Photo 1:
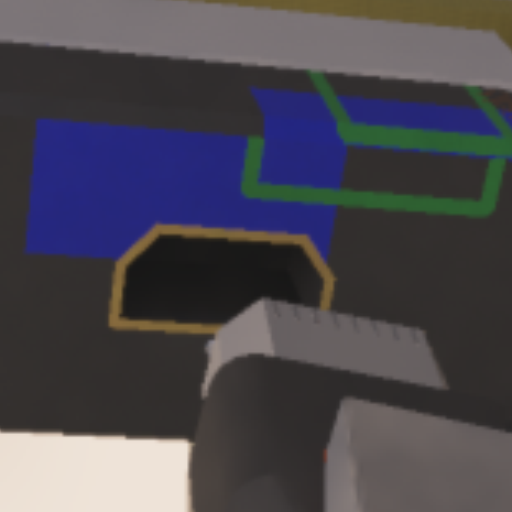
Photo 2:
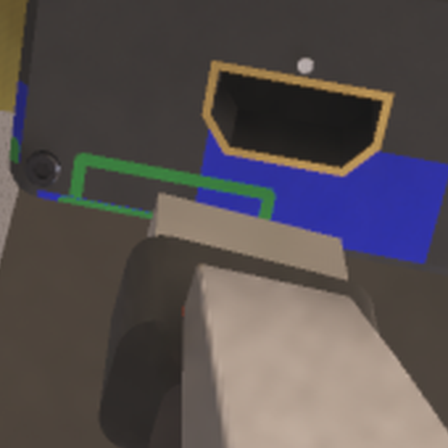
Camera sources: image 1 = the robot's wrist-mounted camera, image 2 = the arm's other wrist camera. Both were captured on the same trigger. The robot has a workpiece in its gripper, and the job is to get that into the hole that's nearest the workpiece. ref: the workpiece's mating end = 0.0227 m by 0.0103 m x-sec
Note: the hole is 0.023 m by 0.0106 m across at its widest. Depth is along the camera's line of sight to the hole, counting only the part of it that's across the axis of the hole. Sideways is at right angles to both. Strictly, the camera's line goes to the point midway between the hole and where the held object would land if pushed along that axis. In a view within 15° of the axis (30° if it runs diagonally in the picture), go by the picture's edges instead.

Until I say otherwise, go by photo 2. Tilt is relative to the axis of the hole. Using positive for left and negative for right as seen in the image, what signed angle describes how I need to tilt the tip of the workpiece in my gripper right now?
-5°

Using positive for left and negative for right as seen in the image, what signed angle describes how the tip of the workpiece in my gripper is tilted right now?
5°

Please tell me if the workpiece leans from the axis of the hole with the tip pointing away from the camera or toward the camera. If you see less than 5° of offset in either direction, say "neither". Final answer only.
neither

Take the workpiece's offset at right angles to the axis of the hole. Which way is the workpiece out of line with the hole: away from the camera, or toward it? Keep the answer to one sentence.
It is out of line away from the camera.

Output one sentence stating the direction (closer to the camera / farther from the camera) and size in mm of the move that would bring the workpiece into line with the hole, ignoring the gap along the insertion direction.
Move it 6.5 mm closer to the camera.

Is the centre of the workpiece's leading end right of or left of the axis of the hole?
left

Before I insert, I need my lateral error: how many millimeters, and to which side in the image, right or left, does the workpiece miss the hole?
4.4 mm, left

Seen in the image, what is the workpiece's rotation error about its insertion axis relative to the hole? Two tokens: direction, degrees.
clockwise 6

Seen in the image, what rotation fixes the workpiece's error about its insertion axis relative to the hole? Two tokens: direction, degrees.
anticlockwise 6
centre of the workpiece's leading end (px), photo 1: x=328, y=361
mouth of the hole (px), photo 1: x=224, y=282
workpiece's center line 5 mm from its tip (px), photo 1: x=334, y=384
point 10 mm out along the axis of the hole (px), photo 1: x=238, y=320
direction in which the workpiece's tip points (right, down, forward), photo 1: [-0.06, -0.55, 0.83]
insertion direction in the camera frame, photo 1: [-0.15, -0.55, 0.82]
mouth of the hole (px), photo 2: x=293, y=121
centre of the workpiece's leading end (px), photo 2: x=238, y=253
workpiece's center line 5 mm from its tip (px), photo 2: x=238, y=269
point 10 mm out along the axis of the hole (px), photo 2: x=290, y=145
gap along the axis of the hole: 33.3 mm
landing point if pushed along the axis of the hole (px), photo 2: x=254, y=162
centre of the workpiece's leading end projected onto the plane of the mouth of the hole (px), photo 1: x=269, y=229
